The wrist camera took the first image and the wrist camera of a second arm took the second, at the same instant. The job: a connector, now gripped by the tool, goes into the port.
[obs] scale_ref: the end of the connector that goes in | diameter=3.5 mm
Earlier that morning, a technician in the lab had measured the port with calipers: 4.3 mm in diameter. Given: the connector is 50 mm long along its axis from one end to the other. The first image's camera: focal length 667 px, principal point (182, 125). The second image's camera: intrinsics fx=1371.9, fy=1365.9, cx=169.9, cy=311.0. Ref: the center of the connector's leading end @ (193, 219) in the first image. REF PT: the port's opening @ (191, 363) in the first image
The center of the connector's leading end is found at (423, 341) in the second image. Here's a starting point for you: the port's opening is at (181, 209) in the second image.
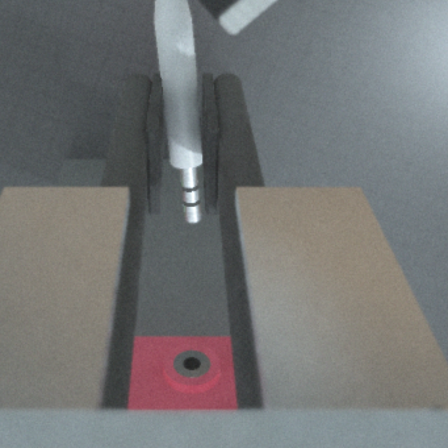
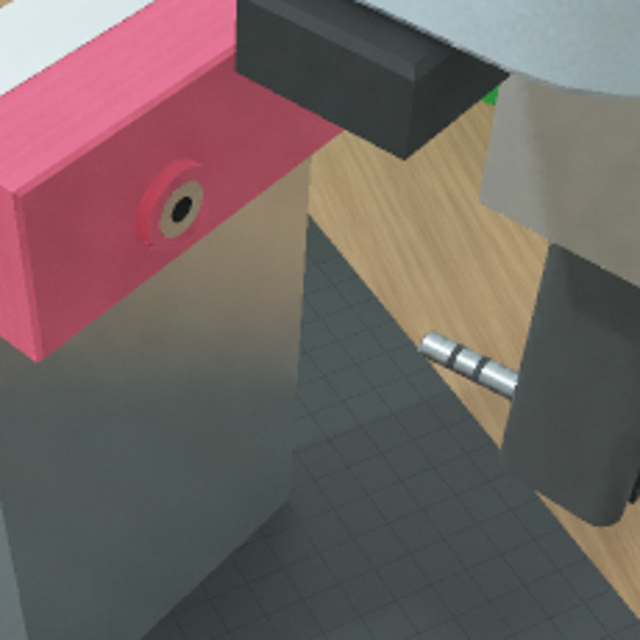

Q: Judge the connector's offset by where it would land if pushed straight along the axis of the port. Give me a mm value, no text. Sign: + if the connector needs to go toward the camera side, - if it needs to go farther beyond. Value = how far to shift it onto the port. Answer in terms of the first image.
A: -3

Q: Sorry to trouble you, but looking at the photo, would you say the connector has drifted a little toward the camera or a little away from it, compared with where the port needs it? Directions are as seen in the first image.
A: toward

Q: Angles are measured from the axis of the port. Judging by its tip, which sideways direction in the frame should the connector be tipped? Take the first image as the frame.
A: Left

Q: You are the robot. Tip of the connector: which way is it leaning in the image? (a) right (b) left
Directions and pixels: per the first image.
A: a
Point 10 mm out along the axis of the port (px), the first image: (192, 330)
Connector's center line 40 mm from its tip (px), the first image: (174, 35)
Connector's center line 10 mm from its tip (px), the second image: (494, 376)
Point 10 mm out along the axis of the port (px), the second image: (234, 241)
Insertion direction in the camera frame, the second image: [-0.73, -0.48, 0.49]
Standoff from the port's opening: 42 mm
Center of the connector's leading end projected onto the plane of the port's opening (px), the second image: (180, 195)
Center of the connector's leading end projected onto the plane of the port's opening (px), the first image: (192, 371)

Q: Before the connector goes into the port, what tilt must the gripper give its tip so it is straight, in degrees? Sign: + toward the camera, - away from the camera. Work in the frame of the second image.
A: -3°

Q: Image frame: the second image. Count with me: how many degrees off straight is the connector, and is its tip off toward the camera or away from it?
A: 3 degrees, toward the camera.
